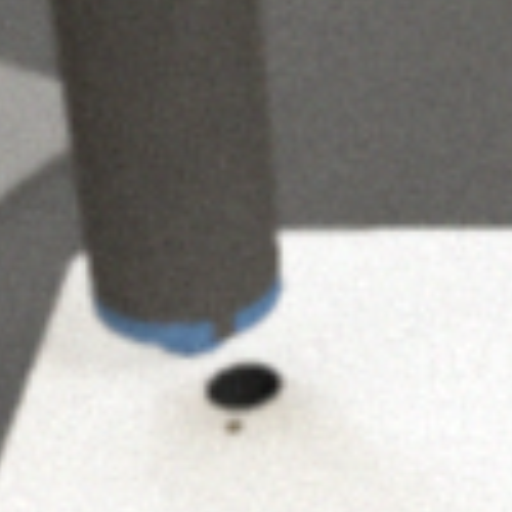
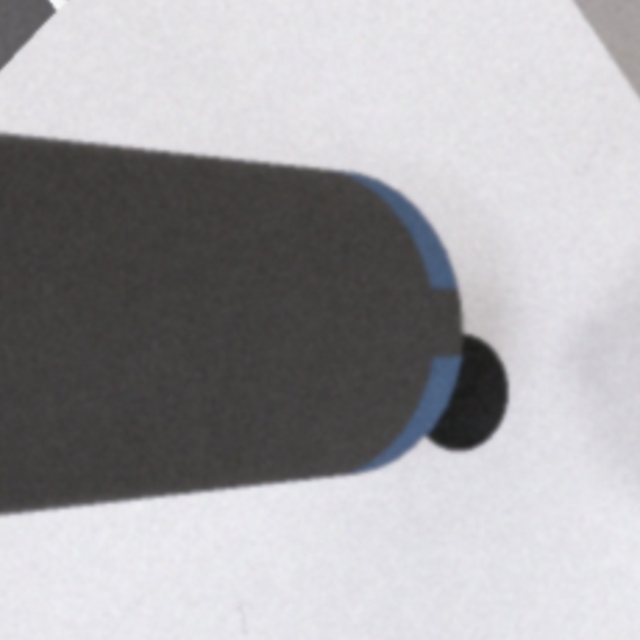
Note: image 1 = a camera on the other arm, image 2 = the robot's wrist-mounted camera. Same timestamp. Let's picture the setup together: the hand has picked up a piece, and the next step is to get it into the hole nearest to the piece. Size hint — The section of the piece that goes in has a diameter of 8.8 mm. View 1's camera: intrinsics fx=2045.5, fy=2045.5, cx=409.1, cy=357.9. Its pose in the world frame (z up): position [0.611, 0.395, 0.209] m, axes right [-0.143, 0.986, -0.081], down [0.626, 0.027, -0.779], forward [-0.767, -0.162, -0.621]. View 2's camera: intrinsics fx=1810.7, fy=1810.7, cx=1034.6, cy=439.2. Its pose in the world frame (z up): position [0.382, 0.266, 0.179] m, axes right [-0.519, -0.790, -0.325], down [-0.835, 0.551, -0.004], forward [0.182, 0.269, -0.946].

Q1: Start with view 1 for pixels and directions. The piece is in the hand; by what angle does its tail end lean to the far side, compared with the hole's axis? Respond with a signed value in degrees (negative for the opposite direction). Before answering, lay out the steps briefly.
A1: If it were straight, the piece would be seen about 53° from end-on
It's seen about 55° from end-on
Its tail end leans 55 - 53 = 2° to the far side, so its tip points to the near side
Answer: +2
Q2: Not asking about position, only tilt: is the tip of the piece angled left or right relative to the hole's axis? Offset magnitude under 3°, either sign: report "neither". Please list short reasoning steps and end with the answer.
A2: Tip at [192, 335]
30 mm back along its center line: [167, 101]
If it were straight, that would be at [149, 107]
The difference has a component of 18.2 px right
At about 9.7 px/mm, that's 18.2 / 9.7 = 1.9 mm
Its tail end leans asin(1.9 / 30) = 4° that way, so its tip points left
Answer: Left
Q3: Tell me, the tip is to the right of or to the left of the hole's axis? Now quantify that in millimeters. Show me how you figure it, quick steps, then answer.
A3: Tip at [192, 335], hole at [243, 386]
Gap along the axis ≈ 9.7 mm
Pushed straight in, it lands at [204, 401]
Its miss has a component of 41.2 px left
Scale that way ≈ 8.67 px/mm
Offset = 41.2 / 8.67 = 4.8 mm
Answer: 4.8 mm left
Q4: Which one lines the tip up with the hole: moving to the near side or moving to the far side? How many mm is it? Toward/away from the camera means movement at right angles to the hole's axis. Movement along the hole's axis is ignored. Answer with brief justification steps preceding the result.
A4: View 1: tip at [192, 335], hole at [243, 386]
View 2: tip at [394, 323], hole at [458, 392]
Let g be the gap along the axis, d the offset away from view 1's camera, and s the offset to the right in view 1
s ≈ -4.8 mm
In view 1 it looks 6.6 mm out along the axis: 0.78 g + 0.62 d + 0.01 s = 6.6
In view 2 it looks 4.6 mm out along the axis: 0.6 g - 0.66 d + 0.46 s = 4.6
Solving: g = 9.7 mm, d = -1.5 mm
Answer: 1.5 mm to the far side
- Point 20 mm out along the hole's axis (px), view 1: [220, 246]
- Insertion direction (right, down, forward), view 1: [0.08, 0.78, 0.62]
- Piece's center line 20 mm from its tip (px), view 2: [178, 324]
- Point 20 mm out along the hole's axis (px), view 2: [272, 383]
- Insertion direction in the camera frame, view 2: [0.32, 0.00, 0.95]
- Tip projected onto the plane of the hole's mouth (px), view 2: [476, 331]
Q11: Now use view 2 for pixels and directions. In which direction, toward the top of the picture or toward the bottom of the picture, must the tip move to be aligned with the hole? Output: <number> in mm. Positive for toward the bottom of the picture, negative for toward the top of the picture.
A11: +4.8
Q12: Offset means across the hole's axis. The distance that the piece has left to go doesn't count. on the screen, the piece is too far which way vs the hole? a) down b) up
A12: b
